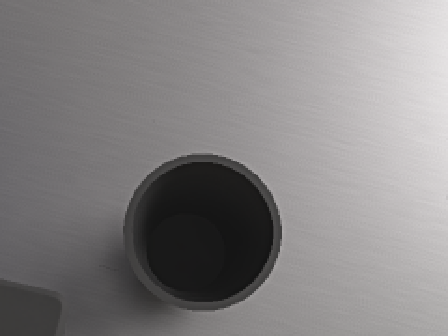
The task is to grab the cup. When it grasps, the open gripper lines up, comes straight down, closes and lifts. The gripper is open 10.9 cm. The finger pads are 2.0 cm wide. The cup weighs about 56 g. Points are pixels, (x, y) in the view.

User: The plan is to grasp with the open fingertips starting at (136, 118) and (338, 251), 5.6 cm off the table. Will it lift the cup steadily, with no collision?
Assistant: No
